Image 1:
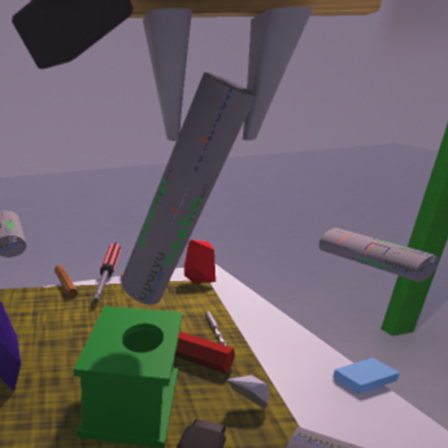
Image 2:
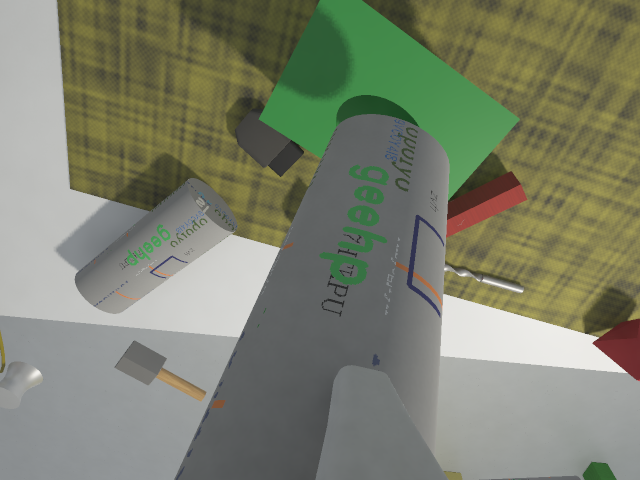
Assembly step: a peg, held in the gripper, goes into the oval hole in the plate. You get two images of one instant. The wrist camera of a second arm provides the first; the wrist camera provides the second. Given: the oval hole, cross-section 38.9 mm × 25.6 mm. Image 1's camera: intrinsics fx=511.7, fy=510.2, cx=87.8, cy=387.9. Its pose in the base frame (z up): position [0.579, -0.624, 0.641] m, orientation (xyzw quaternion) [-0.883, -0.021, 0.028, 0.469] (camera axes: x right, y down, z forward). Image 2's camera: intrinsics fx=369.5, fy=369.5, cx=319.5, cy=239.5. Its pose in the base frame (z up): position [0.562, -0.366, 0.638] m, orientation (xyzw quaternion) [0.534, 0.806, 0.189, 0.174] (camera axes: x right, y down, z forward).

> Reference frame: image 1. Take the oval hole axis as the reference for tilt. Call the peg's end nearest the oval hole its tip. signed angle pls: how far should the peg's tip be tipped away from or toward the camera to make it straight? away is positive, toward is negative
-3°

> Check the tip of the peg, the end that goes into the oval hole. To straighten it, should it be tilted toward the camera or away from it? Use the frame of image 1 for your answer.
Toward the camera

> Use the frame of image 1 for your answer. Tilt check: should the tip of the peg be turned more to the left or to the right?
right

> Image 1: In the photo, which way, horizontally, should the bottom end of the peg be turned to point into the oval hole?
Right

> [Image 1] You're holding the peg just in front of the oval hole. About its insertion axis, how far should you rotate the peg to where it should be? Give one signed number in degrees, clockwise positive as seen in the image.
+13°

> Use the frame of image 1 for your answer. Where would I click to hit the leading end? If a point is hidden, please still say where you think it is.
x=141, y=287

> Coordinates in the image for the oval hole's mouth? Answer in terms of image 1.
x=142, y=337

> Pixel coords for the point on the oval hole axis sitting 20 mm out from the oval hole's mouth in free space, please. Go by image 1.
x=143, y=307

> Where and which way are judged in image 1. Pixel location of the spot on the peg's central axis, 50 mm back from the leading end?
x=176, y=206

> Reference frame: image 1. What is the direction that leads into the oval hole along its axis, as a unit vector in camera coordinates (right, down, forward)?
[0.03, 0.83, 0.56]

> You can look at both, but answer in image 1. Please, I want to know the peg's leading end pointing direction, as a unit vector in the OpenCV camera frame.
[-0.31, 0.74, 0.60]

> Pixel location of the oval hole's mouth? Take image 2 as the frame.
x=380, y=135

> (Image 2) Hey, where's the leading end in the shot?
x=389, y=155

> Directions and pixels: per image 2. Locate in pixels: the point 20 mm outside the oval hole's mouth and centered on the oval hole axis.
x=384, y=149

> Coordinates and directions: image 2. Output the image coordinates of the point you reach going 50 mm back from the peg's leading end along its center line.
x=360, y=277

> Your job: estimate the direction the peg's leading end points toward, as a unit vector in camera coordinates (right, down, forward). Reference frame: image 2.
[0.26, -0.71, 0.66]

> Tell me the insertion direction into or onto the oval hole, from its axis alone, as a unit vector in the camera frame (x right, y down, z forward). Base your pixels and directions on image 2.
[0.08, -0.49, 0.87]

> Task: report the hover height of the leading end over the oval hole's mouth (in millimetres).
32.9 mm

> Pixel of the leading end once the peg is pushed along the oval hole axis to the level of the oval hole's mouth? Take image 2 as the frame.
x=382, y=130

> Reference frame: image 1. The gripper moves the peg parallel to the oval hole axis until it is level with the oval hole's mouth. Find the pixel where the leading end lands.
x=140, y=337

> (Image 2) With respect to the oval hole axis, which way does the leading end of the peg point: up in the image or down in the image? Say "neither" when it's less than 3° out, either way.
up

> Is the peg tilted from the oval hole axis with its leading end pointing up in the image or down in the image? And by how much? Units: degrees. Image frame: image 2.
up, 17°
